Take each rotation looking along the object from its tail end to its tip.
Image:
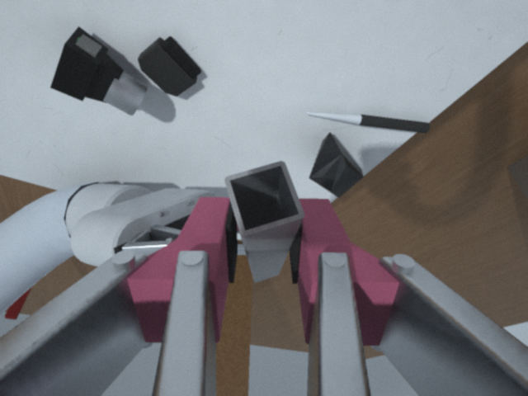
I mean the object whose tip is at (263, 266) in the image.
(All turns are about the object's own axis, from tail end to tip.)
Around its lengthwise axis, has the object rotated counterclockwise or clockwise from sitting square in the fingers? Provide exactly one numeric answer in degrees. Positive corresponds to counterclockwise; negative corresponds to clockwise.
18.5
